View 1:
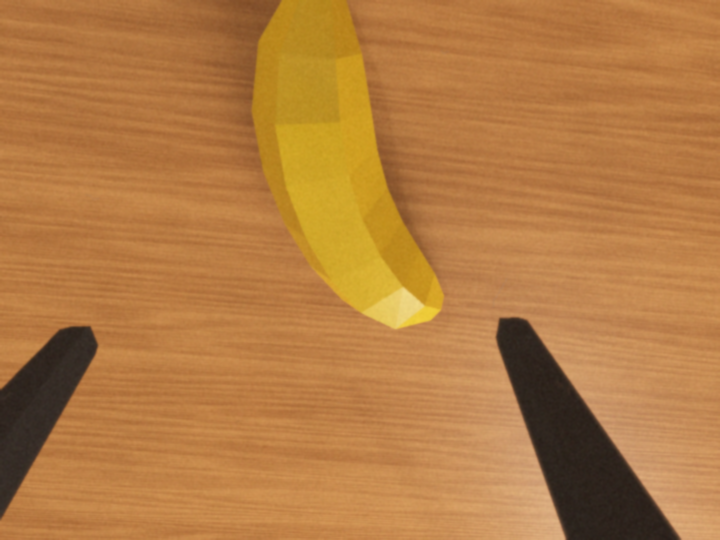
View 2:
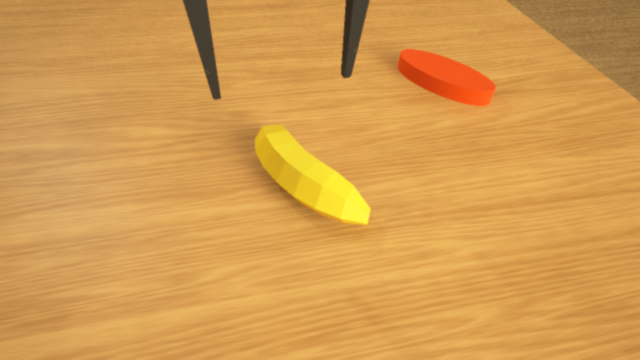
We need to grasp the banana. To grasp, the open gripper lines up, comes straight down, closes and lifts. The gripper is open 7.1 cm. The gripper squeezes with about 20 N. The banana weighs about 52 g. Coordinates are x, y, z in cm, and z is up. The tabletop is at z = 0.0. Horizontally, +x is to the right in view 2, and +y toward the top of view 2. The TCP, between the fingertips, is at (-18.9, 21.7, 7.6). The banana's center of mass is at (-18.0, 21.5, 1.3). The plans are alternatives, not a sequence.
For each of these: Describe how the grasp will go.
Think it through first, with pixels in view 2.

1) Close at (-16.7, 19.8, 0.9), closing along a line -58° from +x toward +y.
Open fingertips: (292, 160) and (349, 231)
Their height above the table: 0.9 cm
Way in: a finger hits the banana at (293, 139).
Answer: A finger hits the banana on the way in.

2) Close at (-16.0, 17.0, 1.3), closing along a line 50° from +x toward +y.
Open fingertips: (289, 262) and (364, 191)
Their height above the table: 1.3 cm
Way in: clear.
The fingers overlap it by 1.0 cm from their tips.
They meet a corner or a slope.
That's too steep for friction to hold.
Answer: It slips out of the fingers as they lift.

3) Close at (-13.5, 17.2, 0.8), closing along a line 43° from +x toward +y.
Open fingertips: (328, 261) and (406, 199)
Their height above the table: 0.8 cm
Way in: clear.
Between the pads: nothing. They close 0.3 cm to the side of it.
Answer: The fingers miss it, and close on air.

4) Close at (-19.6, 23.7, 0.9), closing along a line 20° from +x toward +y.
Open fingertips: (227, 161) and (324, 141)
Their height above the table: 0.9 cm
Way in: clear.
The fingers overlap it by 1.8 cm from their tips.
Width at the pads: 3.0 cm
Once gripped, the pads press on it about 5° from head-on.
Weight: about 52 g
Center of mass: (300, 170), 2.8 cm horizontally from the middle of where it's gripped
The pads can hold that.
Answer: It's held firmly, and lifts cleanly.

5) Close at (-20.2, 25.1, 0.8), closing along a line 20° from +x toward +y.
Open fingertips: (222, 149) and (316, 131)
Their height above the table: 0.8 cm
Way in: clear.
The fingers overlap it by 1.5 cm from their tips.
Width at the pads: 2.5 cm
Once gripped, the pads press on it about 5° from head-on.
Weight: about 52 g
Center of mass: (300, 170), 4.2 cm horizontally from the middle of where it's gripped
The pads can hold that.
Answer: It's held firmly, and lifts cleanly.

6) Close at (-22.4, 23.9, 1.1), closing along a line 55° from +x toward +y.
Open fingertips: (200, 174) and (270, 122)
Their height above the table: 1.1 cm
Way in: clear.
The fingers overlap it by 0.3 cm from their tips.
They only catch its edge, so the first finger pushes it aside.
Answer: A finger catches its edge, and pushes it aside.
